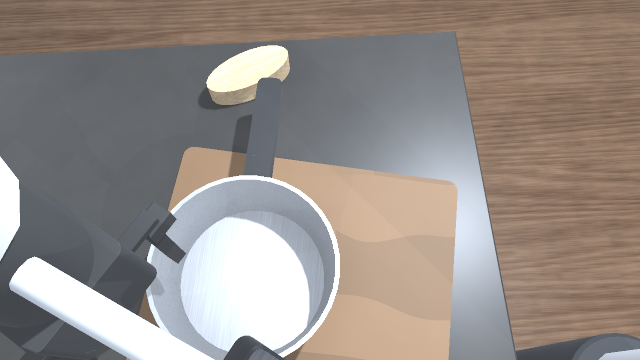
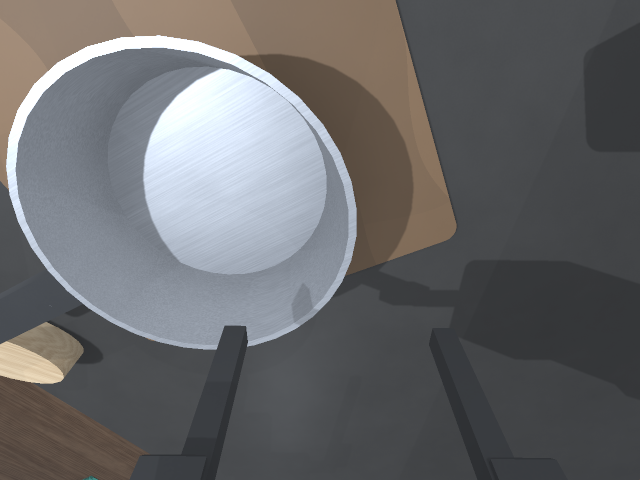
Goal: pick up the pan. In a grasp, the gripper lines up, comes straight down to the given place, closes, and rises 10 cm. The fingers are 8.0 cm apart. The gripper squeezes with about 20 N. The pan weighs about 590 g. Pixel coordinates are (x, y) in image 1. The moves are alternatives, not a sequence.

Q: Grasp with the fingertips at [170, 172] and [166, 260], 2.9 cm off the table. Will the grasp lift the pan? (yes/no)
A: no

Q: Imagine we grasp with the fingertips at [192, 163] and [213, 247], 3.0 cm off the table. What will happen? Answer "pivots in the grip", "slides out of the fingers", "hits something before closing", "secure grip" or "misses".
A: pivots in the grip
